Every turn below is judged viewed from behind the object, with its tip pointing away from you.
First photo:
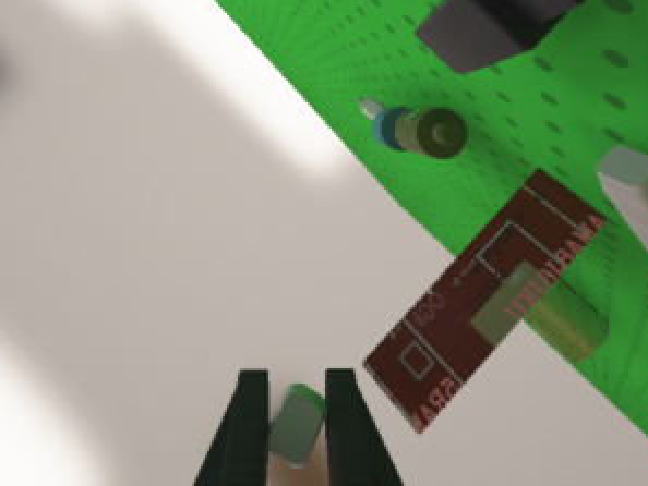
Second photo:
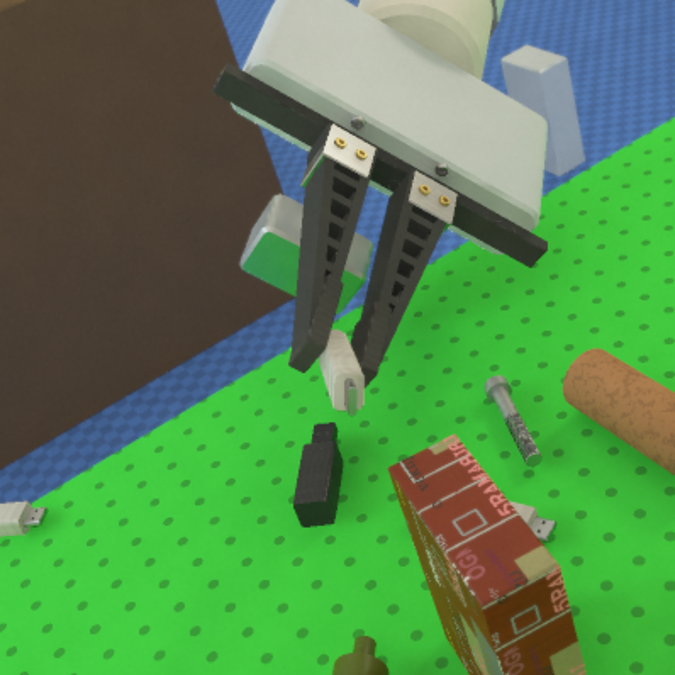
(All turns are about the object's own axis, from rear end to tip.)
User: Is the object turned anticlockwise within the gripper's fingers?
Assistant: No
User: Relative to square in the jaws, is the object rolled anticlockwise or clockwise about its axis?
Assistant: Clockwise
